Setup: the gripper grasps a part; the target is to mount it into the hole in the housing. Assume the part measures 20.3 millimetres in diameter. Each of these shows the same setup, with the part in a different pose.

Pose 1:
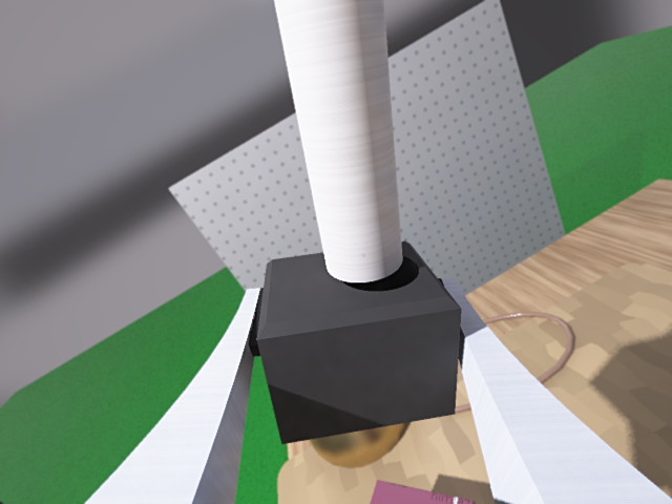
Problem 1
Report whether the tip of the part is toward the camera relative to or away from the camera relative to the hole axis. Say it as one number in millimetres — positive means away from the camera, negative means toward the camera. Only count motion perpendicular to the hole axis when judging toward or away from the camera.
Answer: +3
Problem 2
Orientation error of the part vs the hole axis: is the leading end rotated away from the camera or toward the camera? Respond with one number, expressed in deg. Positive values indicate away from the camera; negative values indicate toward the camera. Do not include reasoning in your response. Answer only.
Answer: +4.3
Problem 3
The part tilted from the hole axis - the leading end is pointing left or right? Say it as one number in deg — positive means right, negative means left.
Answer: +3.0
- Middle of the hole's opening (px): [378, 270]
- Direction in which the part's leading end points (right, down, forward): [0.15, 0.86, 0.48]

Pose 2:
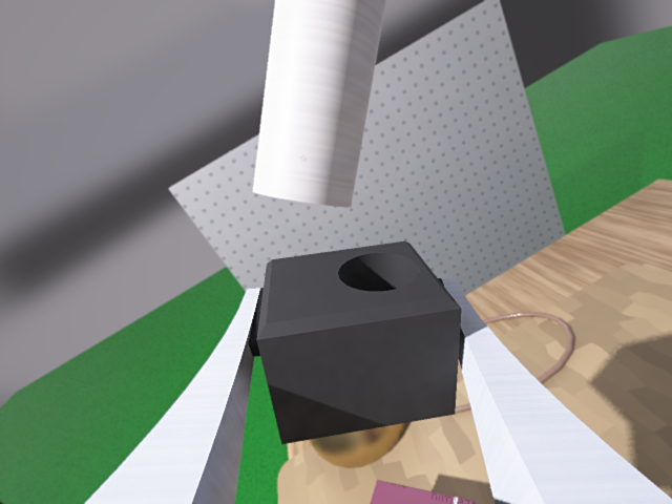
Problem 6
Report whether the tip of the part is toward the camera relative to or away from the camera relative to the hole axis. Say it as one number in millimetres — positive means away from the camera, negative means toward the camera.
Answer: -10
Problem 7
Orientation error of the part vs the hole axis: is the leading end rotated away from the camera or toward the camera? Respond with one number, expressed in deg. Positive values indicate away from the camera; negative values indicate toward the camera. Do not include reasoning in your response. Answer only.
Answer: -14.5
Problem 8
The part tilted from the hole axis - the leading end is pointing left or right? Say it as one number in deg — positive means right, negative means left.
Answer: -14.8
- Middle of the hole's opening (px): [378, 270]
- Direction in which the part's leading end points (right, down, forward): [-0.16, 0.97, 0.18]

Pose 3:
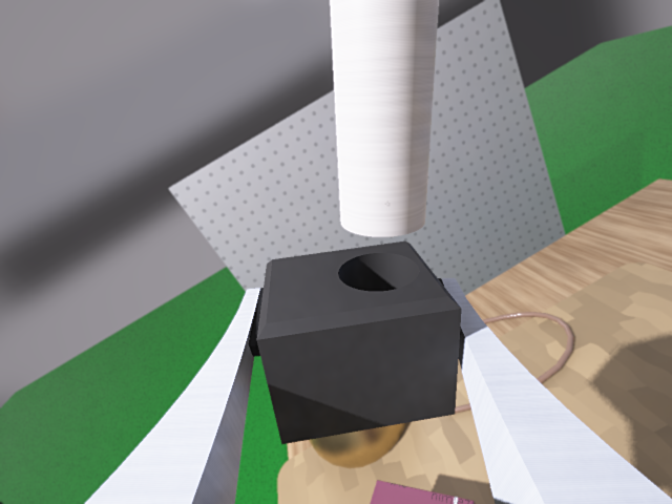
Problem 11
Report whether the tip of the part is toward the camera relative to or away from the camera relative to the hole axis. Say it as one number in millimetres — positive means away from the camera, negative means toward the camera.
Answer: 0
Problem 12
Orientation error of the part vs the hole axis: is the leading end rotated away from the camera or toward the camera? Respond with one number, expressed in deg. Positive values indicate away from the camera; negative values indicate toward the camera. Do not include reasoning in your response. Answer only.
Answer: +0.6
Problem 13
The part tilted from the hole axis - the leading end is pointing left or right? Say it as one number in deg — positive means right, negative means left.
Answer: -2.7
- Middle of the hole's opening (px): [378, 270]
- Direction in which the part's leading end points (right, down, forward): [0.05, 0.90, 0.44]

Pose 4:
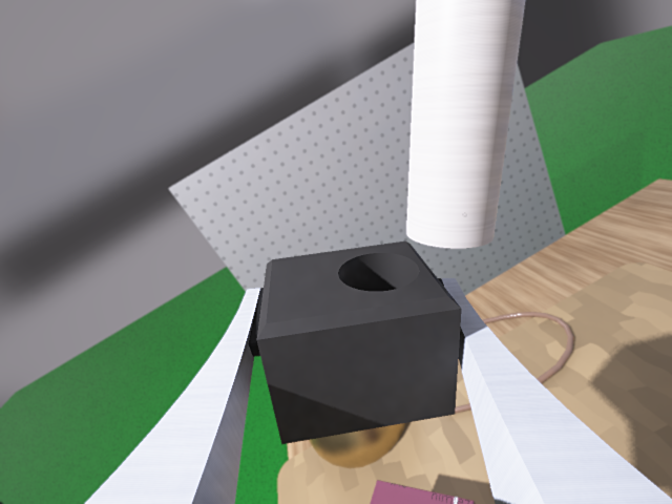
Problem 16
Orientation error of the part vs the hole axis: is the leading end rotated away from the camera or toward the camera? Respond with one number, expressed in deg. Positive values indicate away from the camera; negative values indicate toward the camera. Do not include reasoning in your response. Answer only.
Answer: -5.0
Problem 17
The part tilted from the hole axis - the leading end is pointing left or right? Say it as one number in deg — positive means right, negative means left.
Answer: -3.0
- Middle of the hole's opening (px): [378, 270]
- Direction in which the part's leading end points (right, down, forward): [0.03, 0.93, 0.35]

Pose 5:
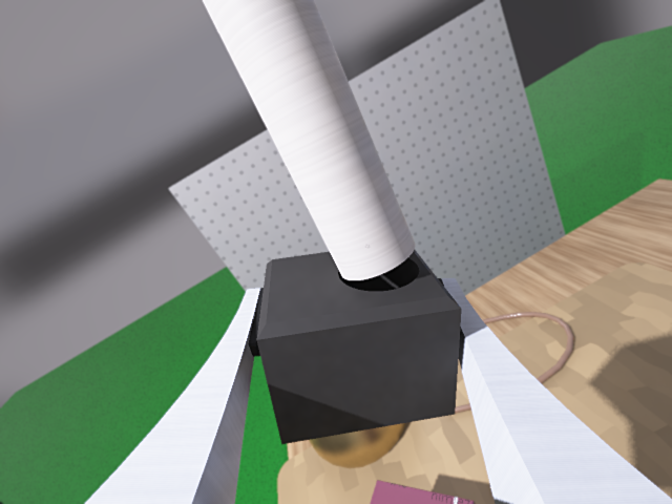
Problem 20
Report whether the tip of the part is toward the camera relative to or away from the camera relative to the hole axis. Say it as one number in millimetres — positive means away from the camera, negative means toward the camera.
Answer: 0
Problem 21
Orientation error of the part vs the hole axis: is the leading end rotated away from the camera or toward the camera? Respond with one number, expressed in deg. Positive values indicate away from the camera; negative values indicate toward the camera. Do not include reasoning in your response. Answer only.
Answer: -3.1
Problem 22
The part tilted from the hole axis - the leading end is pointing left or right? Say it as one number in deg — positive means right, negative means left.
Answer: +19.9
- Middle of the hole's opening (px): [378, 270]
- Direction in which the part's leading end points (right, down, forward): [0.42, 0.85, 0.31]

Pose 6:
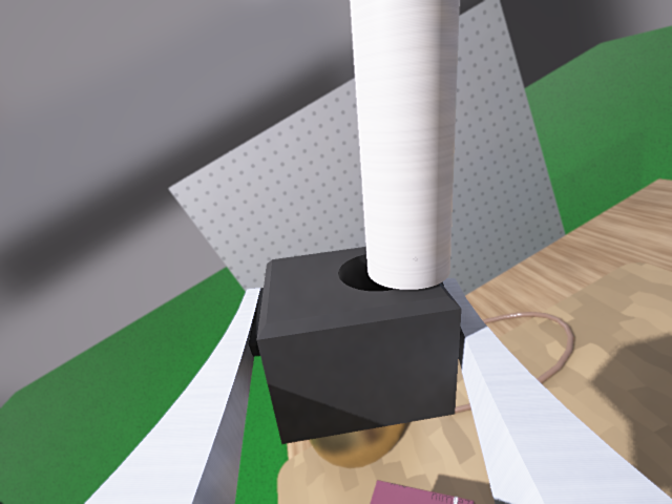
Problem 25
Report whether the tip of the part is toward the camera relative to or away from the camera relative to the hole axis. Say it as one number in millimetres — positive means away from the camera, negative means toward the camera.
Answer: -1
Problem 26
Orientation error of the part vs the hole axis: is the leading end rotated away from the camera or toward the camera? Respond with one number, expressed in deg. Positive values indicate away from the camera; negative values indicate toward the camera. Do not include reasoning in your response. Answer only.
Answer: -1.9
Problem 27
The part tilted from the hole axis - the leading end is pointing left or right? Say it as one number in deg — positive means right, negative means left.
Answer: 0.0
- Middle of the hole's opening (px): [378, 270]
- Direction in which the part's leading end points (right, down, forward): [0.09, 0.92, 0.39]

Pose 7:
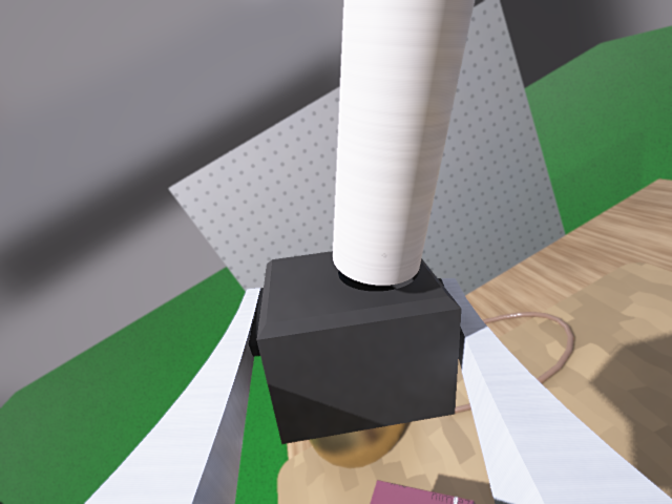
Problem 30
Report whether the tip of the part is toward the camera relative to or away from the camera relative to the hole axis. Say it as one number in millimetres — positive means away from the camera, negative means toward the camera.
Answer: -7
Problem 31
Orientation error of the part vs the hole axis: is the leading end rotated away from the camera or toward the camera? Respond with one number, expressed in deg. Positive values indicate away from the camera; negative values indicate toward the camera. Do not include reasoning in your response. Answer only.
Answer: +7.3
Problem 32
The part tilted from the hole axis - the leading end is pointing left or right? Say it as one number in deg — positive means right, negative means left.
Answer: -8.5
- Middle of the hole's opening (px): [378, 270]
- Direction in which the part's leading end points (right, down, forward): [-0.04, 0.84, 0.54]
